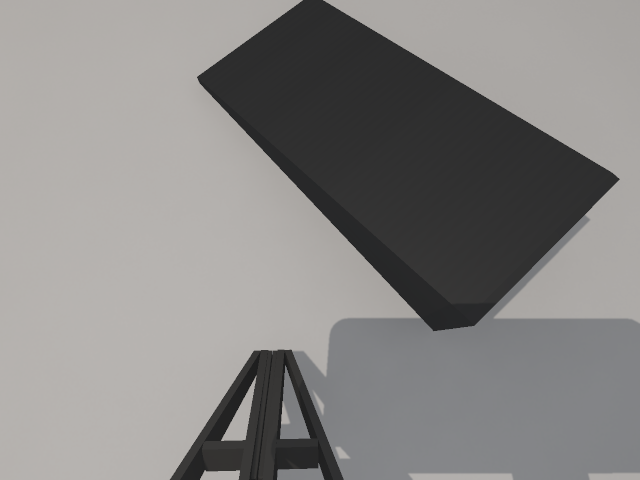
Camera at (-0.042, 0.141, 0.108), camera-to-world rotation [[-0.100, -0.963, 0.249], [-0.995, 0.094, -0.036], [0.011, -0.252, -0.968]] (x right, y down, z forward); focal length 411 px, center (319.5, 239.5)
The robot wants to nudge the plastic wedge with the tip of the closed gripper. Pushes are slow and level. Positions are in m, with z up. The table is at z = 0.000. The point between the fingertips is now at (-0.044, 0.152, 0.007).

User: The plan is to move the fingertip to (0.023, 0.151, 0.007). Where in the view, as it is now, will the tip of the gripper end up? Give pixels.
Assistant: (258, 107)

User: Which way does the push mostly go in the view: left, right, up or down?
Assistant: up

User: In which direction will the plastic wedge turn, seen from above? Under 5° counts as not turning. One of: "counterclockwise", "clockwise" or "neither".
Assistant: clockwise
